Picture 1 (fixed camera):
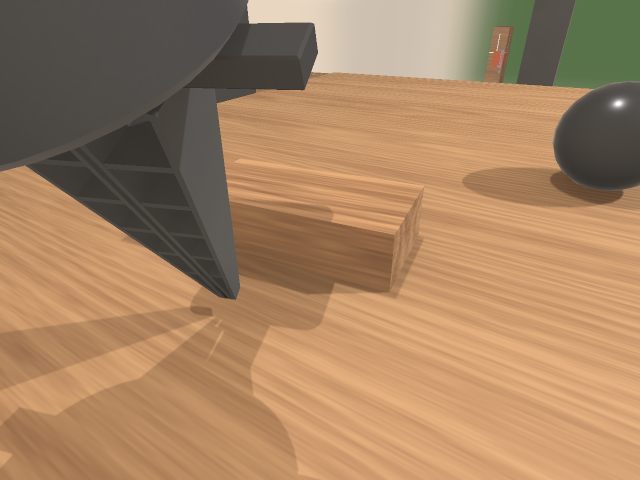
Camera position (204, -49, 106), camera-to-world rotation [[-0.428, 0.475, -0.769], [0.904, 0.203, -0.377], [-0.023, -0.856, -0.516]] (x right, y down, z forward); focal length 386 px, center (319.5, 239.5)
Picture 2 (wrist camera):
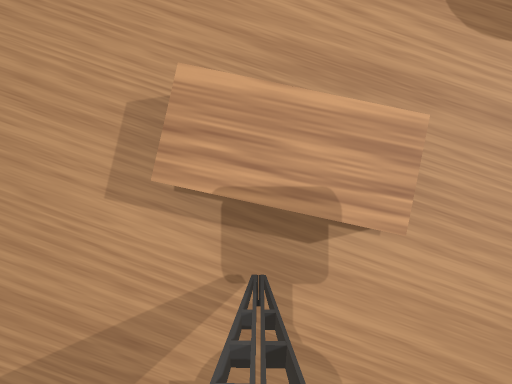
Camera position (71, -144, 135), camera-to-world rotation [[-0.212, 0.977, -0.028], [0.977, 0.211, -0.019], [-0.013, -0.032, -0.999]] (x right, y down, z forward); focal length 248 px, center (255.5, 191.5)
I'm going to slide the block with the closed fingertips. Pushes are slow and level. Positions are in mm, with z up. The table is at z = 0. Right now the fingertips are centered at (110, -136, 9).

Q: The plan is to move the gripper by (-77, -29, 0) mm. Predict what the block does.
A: It slides, and turns clockwise by about 35° (seen from above).

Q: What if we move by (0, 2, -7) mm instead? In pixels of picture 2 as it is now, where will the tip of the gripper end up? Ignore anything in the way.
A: (262, 275)
